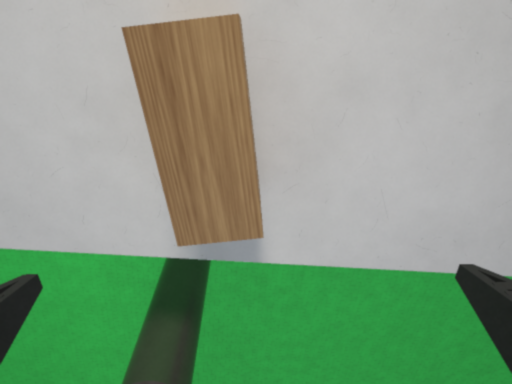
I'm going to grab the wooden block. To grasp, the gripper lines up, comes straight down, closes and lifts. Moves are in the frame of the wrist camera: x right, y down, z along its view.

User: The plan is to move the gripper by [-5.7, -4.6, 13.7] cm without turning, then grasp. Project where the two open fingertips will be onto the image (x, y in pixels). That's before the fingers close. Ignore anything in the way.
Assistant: [89, 156] and [247, 153]

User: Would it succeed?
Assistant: No.

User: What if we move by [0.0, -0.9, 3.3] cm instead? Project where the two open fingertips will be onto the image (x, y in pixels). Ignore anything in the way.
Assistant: [101, 230] and [400, 224]

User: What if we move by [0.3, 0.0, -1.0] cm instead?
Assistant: [23, 292] and [494, 281]

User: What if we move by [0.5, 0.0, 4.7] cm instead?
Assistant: [131, 248] and [396, 242]

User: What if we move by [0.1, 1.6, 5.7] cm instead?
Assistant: [130, 282] and [377, 276]

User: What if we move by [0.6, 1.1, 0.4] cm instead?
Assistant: [72, 317] and [470, 307]
